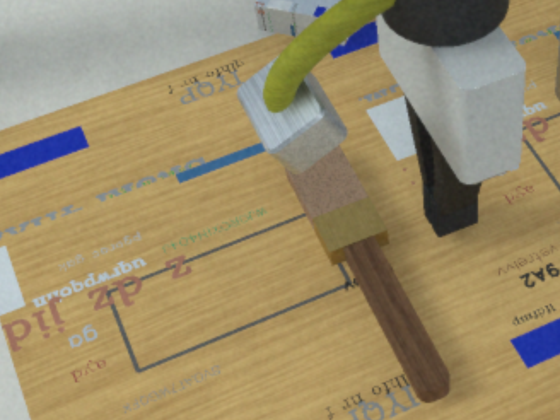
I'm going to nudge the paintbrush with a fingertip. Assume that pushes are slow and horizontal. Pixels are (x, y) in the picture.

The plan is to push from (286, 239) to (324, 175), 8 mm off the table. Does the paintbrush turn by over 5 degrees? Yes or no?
Yes
